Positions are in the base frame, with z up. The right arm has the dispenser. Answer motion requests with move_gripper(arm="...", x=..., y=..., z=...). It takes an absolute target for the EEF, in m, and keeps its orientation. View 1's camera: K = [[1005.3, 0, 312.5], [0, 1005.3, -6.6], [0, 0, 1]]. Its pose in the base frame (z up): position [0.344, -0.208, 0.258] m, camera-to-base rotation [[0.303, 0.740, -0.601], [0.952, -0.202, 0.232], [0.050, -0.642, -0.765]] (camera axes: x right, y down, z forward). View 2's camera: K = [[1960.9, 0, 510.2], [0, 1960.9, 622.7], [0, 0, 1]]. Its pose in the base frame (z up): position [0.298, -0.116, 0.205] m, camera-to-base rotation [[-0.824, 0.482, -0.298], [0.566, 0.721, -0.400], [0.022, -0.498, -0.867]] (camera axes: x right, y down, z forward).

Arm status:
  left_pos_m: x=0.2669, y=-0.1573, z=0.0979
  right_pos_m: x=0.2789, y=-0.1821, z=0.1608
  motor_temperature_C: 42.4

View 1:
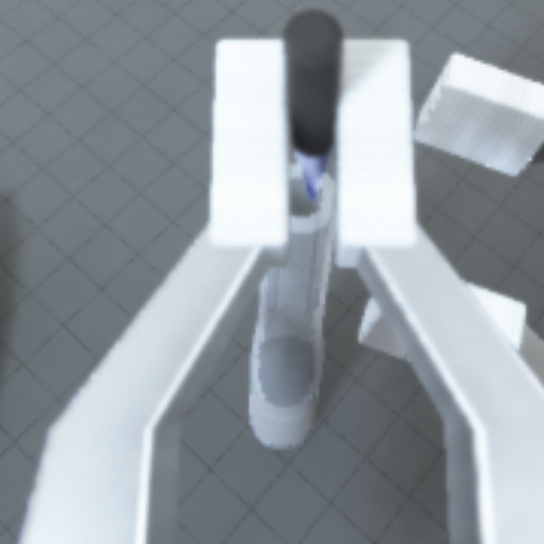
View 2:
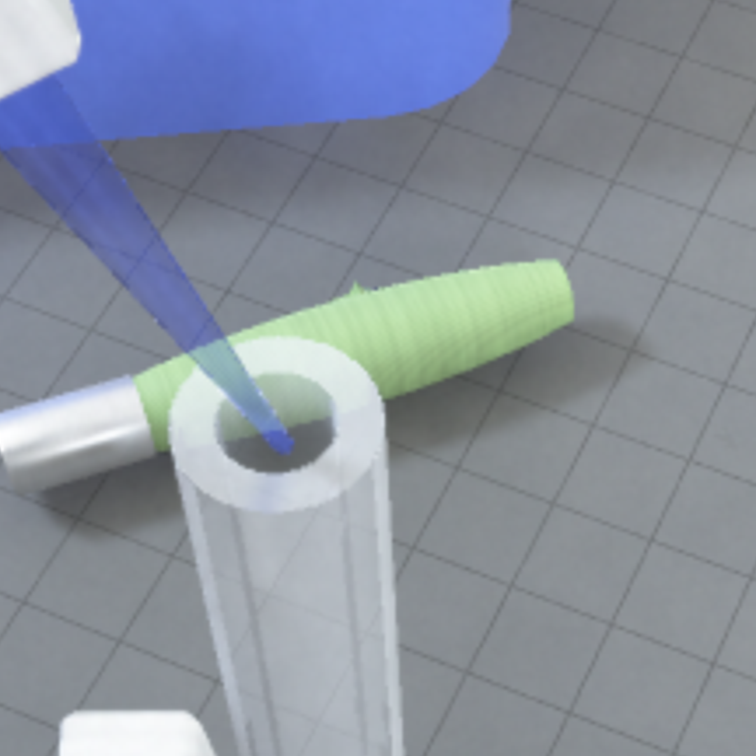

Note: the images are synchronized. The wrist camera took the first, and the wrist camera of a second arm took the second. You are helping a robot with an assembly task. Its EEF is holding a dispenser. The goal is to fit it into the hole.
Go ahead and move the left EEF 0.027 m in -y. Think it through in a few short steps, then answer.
Now at x=0.2669, y=-0.1573, z=0.0979
Move by x=0.0000, y=-0.0270, z=0.0000
x: 0.2669 + 0.0000 = 0.2669
y: -0.1573 - 0.0270 = -0.1843
z: 0.0979 + 0.0000 = 0.0979
Answer: move_gripper(arm="left", x=0.2669, y=-0.1843, z=0.0979)
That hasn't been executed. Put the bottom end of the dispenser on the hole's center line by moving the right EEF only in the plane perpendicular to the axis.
move_gripper(arm="right", x=0.2783, y=-0.1840, z=0.1608)
